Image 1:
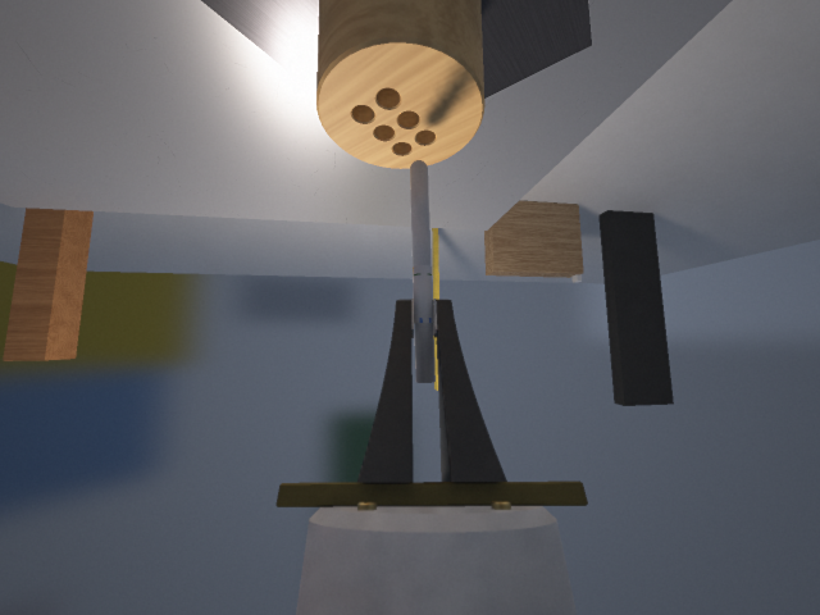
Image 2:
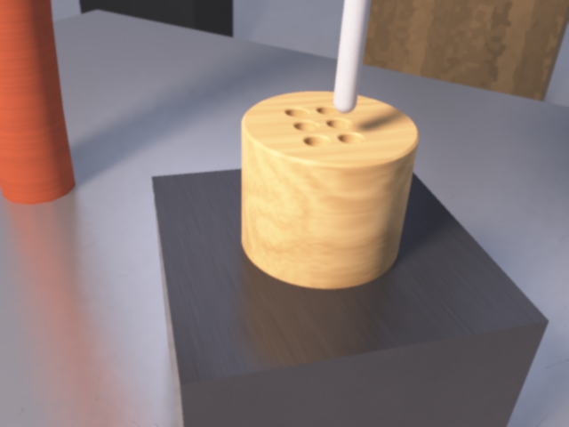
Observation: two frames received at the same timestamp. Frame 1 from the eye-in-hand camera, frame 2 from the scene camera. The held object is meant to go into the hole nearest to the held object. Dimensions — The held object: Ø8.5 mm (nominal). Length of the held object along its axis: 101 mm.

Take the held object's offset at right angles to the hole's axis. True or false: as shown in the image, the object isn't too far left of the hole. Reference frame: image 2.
False

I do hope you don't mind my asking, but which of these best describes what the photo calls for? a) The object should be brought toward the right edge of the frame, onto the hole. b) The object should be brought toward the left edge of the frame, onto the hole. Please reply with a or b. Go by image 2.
a
